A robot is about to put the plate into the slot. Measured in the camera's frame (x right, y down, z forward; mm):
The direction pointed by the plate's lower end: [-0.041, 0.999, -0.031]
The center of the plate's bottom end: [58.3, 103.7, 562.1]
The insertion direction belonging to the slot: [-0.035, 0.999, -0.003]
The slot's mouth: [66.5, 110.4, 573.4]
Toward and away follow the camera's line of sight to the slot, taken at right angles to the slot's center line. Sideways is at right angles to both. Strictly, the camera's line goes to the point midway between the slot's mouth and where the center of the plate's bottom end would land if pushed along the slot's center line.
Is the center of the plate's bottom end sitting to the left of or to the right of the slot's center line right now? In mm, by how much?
7 mm left
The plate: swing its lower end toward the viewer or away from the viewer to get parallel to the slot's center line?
Away
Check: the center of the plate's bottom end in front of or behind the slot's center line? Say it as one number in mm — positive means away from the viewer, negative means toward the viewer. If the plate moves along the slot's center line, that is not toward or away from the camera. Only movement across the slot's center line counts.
-12
